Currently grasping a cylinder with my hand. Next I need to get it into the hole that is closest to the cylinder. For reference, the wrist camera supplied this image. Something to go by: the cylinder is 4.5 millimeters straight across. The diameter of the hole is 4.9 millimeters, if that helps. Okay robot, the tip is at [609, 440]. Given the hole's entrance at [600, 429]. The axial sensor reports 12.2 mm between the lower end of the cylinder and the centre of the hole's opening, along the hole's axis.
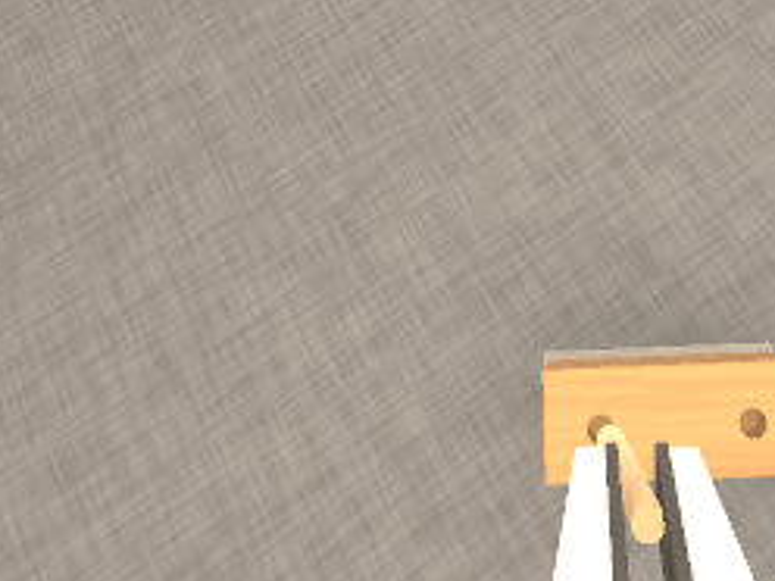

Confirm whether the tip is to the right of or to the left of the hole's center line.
Right

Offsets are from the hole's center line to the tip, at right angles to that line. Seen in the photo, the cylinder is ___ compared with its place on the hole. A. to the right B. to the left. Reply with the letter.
A

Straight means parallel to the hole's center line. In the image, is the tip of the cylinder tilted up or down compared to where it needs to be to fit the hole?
up

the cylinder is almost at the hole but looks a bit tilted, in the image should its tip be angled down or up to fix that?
its tip should be angled down.

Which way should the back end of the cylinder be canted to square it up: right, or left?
It should be canted left.

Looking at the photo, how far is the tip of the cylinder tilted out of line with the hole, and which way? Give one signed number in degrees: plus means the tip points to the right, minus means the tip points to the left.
-8°
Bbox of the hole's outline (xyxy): [587, 413, 614, 445]
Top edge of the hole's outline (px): [600, 413]
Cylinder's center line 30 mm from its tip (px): [644, 514]
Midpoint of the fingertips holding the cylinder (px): [636, 477]
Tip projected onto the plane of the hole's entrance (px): [609, 428]
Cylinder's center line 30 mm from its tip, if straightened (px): [611, 477]
